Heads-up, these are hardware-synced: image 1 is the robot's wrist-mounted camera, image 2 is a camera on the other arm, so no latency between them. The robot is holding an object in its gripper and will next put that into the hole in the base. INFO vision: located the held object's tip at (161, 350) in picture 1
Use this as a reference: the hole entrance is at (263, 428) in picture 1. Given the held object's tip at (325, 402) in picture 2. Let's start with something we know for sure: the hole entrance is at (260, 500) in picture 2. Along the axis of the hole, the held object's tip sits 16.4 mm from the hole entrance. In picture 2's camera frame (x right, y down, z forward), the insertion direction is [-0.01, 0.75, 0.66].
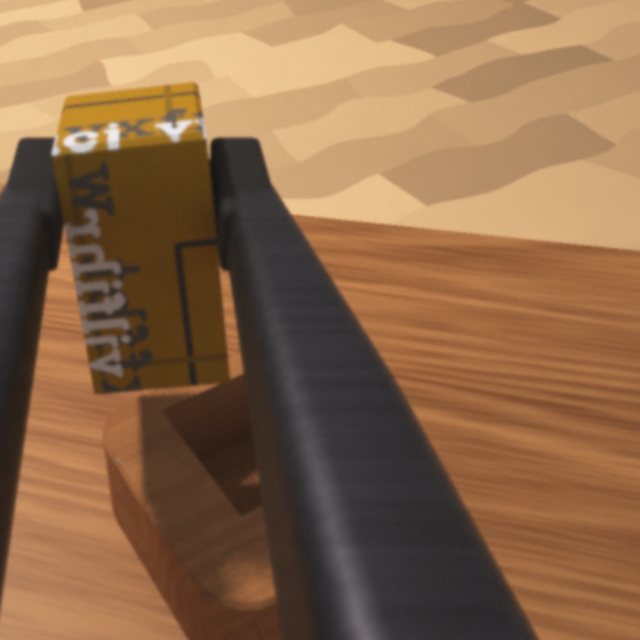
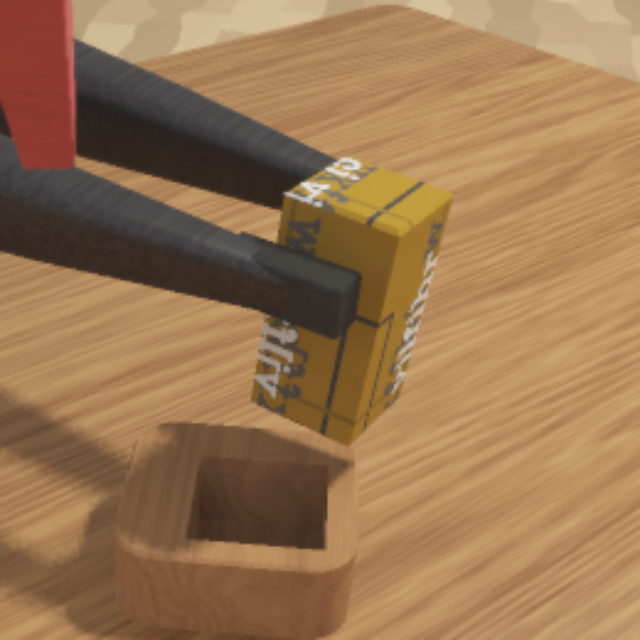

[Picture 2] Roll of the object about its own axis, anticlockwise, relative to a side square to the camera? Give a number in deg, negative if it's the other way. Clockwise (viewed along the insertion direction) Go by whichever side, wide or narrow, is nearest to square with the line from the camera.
-22
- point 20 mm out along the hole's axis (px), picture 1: (262, 344)
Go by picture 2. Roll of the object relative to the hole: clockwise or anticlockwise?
clockwise
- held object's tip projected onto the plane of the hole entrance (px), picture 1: (167, 417)
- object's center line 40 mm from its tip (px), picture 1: (134, 147)
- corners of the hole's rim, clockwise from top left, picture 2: (200, 455), (328, 465), (325, 550), (185, 538)
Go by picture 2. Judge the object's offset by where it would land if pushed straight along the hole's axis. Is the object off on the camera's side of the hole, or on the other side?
the other side
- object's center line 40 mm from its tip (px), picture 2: (364, 222)
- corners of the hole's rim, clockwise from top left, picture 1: (160, 410), (282, 356), (374, 448), (241, 516)
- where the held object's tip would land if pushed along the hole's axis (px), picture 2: (318, 465)
